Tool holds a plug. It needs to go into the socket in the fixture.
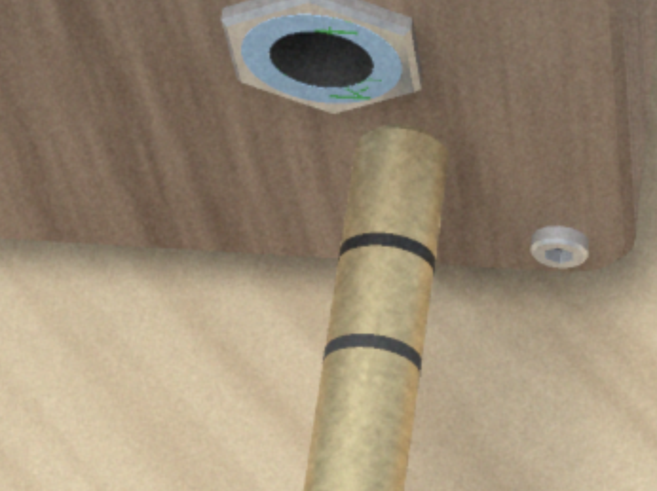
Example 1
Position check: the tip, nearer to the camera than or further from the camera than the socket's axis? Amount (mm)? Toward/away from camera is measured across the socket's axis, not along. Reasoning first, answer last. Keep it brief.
Tip at [404, 140], socket at [321, 59]
Gap along the axis ≈ 2.5 mm
Pushed straight in, it lands at [408, 110]
Its miss has a component of 36.4 px further from the camera
Scale that way ≈ 7.78 px/mm
Offset = 36.4 / 7.78 = 4.7 mm
Answer: 4.7 mm further
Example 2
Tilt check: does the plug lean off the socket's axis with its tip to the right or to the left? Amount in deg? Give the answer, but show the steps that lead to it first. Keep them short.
Tip at [404, 140]
20 mm back along its center line: [366, 404]
If it were straight, that would be at [366, 404]
The difference has a component of 0.0 px to the left
At about 15.55 px/mm, that's 0.0 / 15.55 = 0.0 mm
Its rear end leans asin(0.0 / 20) = 0° that way
Answer: 0°
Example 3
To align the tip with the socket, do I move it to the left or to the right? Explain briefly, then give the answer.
Tip at [404, 140], socket at [321, 59]
Gap along the axis ≈ 2.5 mm
Pushed straight in, it lands at [408, 110]
Its miss has a component of 93.9 px to the right
Scale that way ≈ 14.91 px/mm
Offset = 93.9 / 14.91 = 6.3 mm
Answer: Left
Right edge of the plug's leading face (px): [436, 145]
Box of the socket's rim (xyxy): [269, 30, 373, 88]
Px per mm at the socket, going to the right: 15.1
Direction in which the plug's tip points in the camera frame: [0.09, -0.87, 0.49]
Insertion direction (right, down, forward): [0.09, -0.87, 0.49]
